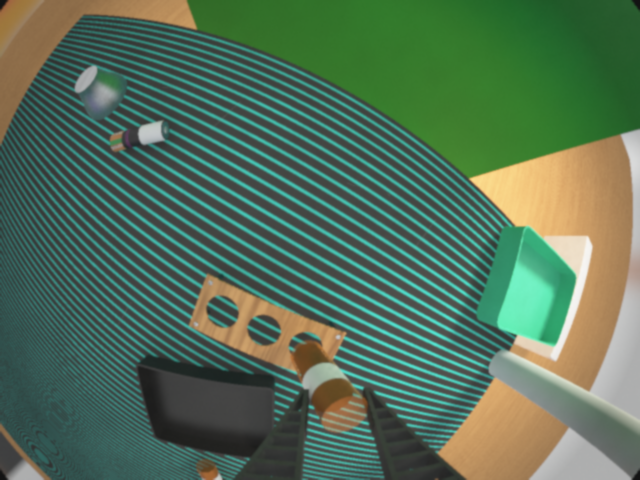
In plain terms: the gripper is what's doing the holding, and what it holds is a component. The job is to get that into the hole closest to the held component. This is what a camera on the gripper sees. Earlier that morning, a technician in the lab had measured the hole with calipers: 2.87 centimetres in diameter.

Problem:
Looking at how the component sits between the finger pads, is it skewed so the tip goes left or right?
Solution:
Left

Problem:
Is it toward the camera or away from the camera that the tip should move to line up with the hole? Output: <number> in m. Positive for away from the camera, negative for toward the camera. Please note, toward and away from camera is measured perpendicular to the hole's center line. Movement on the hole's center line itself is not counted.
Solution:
-0.001

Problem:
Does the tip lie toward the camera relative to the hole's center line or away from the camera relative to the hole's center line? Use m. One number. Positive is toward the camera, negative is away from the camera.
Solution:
-0.001

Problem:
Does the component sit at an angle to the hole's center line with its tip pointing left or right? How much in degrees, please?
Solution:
Left, 10°

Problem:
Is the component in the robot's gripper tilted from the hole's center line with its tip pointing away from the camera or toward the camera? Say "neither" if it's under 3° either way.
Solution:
neither

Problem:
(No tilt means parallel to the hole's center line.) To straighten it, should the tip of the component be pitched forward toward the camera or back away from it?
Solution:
The tip should be pitched back away from the camera.
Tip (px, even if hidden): [306, 354]
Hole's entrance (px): [305, 346]
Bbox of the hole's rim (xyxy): [288, 331, 322, 361]
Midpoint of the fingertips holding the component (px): [336, 394]
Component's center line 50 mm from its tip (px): [327, 388]
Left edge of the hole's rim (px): [288, 349]
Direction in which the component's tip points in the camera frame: [-0.31, -0.02, 0.95]
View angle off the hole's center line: 26°
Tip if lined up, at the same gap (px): [306, 353]
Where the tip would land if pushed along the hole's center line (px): [305, 348]
